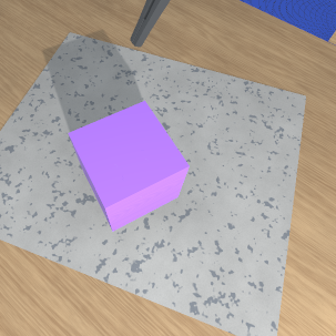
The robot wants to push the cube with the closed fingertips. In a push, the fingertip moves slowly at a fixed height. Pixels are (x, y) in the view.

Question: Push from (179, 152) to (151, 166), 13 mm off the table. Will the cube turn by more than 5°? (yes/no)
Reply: no
